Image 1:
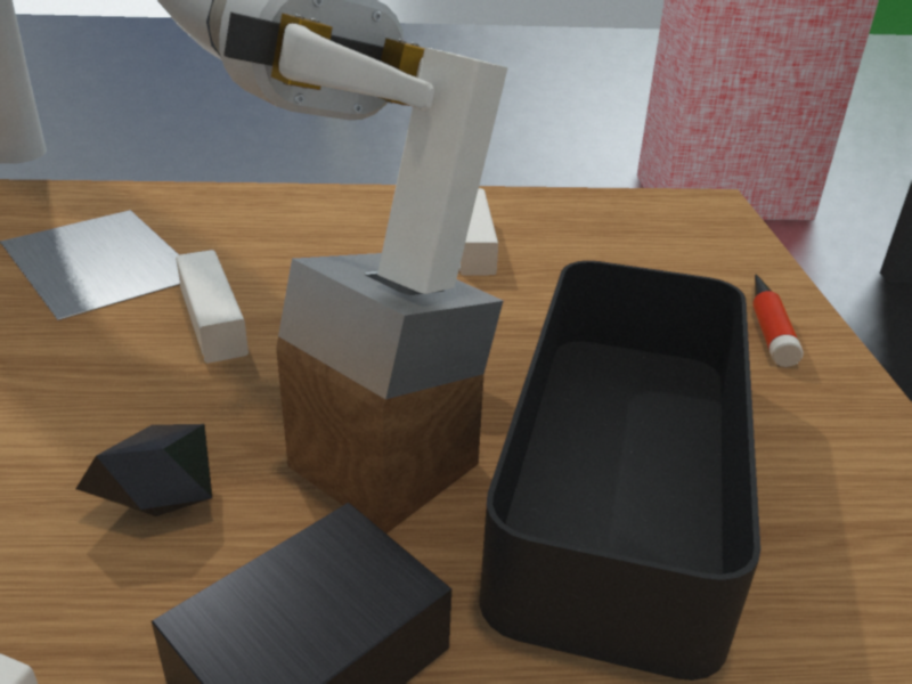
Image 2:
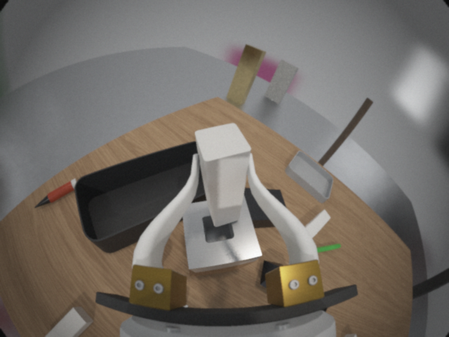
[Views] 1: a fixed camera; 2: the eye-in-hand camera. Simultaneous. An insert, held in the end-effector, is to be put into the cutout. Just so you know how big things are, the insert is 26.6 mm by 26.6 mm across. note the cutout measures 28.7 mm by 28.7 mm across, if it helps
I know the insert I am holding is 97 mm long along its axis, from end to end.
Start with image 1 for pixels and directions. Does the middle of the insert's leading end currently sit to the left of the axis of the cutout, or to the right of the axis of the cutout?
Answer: Right
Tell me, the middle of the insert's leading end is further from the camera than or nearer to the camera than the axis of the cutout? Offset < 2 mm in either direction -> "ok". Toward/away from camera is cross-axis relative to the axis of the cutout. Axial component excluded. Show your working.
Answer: Image 1: tip at [416, 280], cutout at [405, 282]
Image 2: tip at [223, 212], cutout at [217, 227]
Let g be the gap along the axis, d the offset away from image 1's camera, and s the offset to the right in image 1
s ≈ 4.9 mm
In image 1 it looks 1.8 mm out along the axis: 0.96 g + 0.28 d = 1.8
In image 2 it looks 7.7 mm across the axis (right is positive): -0.74 d - 0.67 s = 7.7
Solving: g = 6.2 mm, d = -14.8 mm
=> Nearer
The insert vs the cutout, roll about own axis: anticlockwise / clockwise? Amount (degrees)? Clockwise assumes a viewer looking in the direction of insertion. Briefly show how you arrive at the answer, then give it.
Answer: Across its tip, its midline runs from [392, 270] to [440, 290]
Matched to the cutout, that would run from [395, 270] to [438, 290]
So it's rolled about 7° anticlockwise
=> 7° anticlockwise
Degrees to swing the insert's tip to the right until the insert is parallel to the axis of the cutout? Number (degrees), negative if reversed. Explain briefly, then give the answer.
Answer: Tip at [416, 280]
50 mm back along its center line: [441, 170]
If it were straight, that would be at [441, 170]
The difference has a component of 0.0 px to the left
At about 2.35 px/mm, that's 0.0 / 2.35 = 0.0 mm
Its back end leans asin(0.0 / 50) = 0° that way
=> 0
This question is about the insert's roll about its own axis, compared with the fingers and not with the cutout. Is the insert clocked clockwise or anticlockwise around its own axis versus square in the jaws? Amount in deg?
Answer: 17° anticlockwise
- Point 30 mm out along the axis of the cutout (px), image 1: [419, 219]
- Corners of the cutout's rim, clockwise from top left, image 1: [361, 273], [403, 269], [447, 290], [407, 295]
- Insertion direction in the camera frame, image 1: [-0.23, 0.92, 0.33]
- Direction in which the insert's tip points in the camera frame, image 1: [-0.23, 0.92, 0.33]
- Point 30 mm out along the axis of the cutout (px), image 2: [216, 215]
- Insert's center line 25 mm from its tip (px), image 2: [223, 200]
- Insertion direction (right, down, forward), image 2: [0.00, 0.62, 0.78]
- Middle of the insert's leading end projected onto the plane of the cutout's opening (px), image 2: [223, 214]
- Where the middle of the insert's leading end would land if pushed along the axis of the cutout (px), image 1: [413, 293]
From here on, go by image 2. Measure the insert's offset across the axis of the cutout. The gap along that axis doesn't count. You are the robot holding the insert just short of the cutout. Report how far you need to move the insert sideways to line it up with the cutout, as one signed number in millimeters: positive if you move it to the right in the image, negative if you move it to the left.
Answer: -6.9 mm
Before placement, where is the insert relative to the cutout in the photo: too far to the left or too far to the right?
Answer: It's too far to the right.
